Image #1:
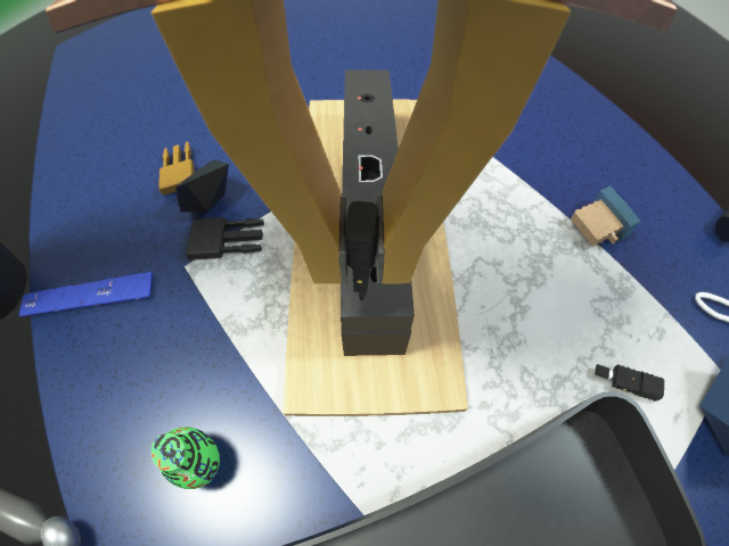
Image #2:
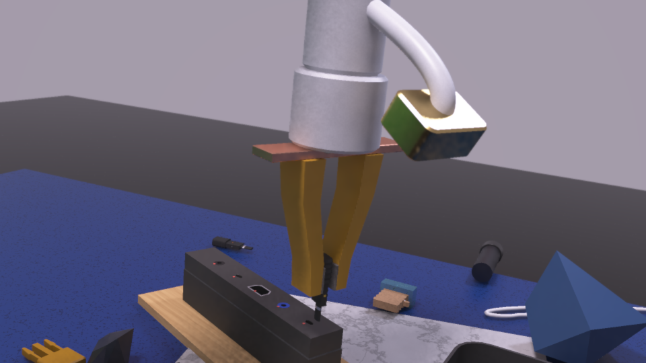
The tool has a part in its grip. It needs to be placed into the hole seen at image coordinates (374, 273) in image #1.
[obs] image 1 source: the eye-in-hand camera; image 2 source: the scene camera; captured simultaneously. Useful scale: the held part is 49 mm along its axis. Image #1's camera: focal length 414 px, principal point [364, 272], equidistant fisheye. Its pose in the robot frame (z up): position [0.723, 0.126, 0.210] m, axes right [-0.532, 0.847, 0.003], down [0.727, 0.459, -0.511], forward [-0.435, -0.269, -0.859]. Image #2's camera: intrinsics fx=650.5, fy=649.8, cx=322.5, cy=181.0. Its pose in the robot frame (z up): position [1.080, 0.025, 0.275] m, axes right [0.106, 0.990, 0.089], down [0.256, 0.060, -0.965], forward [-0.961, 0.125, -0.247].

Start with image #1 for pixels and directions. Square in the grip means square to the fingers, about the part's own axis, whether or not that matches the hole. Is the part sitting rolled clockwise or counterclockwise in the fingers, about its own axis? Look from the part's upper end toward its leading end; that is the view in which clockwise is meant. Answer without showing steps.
clockwise
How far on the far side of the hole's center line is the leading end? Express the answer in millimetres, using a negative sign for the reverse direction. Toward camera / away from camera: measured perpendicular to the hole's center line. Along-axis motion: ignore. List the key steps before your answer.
Image #1: leading end at [362, 293], hole at [374, 273]
Image #2: leading end at [317, 319], hole at [309, 322]
Let g be the gap along the axis, d the offset away from image #1's camera, and s the offset to the right in image #1
s ≈ -4.7 mm
In image #1 it looks -7.9 mm out along the axis: 0.51 g + 0.86 d + 0.02 s = -7.9
In image #2 it looks 2.3 mm out along the axis: 0.89 g + 0.35 d + 0.27 s = 2.3
Solving: g = 9.9 mm, d = -14.9 mm
=> -14.9
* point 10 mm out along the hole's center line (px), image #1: [375, 261]
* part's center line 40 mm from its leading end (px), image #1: [361, 235]
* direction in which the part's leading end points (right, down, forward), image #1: [0.00, 0.50, 0.87]
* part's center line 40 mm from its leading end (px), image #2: [322, 267]
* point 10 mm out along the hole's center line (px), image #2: [310, 309]
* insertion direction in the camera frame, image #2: [-0.09, 0.96, 0.25]
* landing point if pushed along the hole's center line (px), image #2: [315, 332]
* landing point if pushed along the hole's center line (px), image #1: [362, 304]
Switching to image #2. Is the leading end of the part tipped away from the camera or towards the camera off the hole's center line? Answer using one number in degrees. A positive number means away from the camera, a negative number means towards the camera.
1
